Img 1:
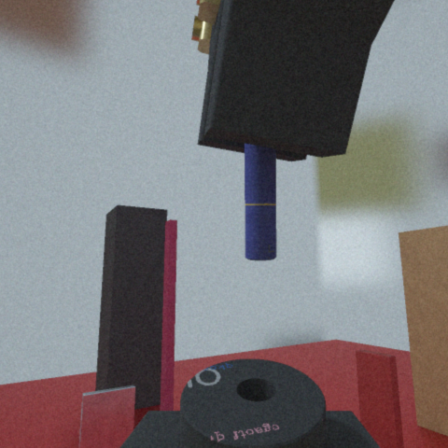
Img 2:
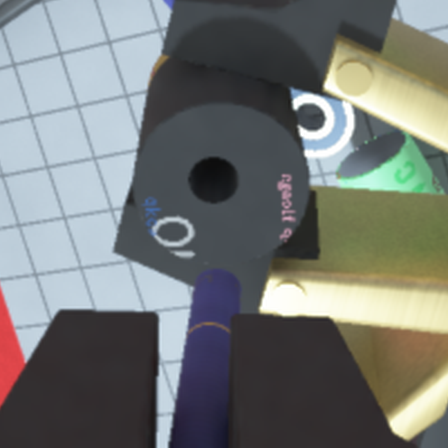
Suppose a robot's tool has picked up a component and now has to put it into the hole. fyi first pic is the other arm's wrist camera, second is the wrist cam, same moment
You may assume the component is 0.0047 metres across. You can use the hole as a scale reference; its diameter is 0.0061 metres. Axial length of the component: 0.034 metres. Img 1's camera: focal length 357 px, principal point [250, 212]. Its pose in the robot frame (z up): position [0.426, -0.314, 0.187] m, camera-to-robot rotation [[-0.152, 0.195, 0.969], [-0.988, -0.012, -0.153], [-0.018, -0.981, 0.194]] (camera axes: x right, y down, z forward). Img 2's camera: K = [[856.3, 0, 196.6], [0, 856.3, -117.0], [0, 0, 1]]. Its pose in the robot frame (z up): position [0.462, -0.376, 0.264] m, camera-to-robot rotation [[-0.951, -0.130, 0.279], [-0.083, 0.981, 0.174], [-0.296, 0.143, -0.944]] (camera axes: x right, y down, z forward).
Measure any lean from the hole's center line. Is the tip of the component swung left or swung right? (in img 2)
It's swung right.
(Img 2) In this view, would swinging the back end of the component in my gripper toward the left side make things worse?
Yes
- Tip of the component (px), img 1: [260, 258]
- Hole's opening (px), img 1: [256, 389]
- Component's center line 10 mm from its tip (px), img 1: [260, 191]
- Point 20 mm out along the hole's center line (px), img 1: [259, 261]
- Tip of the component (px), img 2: [217, 288]
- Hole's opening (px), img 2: [213, 180]
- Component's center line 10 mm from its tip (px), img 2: [208, 364]
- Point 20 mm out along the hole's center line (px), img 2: [215, 286]
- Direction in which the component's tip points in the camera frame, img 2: [0.10, -0.19, 0.98]
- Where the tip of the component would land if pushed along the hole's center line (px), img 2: [215, 179]
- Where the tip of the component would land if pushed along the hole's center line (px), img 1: [256, 390]
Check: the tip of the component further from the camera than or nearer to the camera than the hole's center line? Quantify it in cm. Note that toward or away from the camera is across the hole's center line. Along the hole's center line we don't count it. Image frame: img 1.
0.0 cm
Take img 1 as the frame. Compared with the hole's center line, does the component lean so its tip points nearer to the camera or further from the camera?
Nearer
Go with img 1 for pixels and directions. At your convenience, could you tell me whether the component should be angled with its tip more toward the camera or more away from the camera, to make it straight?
Away
